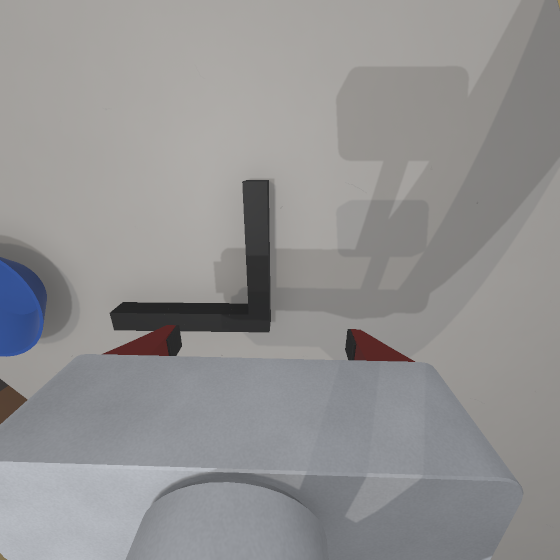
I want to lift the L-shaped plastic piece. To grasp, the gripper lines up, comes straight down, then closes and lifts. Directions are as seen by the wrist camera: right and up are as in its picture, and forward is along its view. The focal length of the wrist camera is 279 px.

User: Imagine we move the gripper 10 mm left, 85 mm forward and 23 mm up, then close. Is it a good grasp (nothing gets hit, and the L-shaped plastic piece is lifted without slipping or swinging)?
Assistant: No.
